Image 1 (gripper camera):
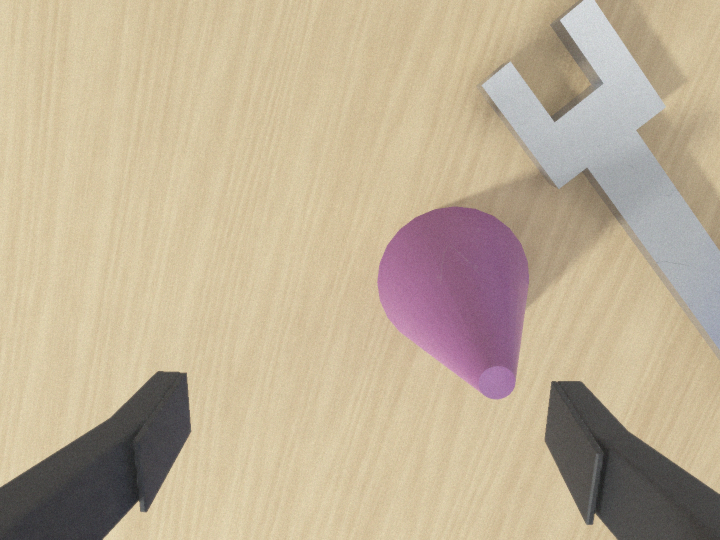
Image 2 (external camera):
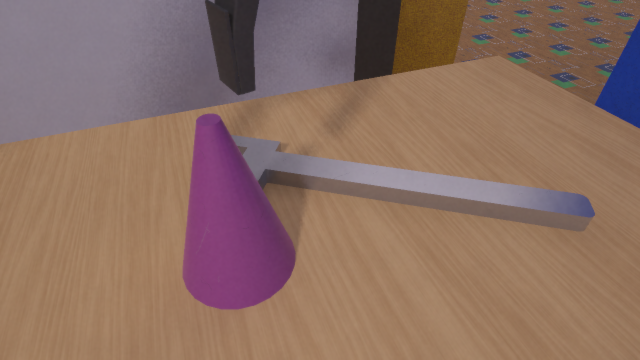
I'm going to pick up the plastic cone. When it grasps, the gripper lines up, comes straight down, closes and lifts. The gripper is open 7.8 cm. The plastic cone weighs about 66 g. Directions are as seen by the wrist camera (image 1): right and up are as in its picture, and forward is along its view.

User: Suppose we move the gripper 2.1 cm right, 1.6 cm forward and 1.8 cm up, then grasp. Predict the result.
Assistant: A finger catches its edge, and pushes it aside.

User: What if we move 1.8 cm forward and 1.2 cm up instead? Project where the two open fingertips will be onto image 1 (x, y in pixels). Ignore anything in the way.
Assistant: [210, 336] and [523, 343]

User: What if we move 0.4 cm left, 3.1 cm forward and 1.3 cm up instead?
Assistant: [207, 327] and [495, 334]

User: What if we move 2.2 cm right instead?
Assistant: [291, 402] and [650, 411]
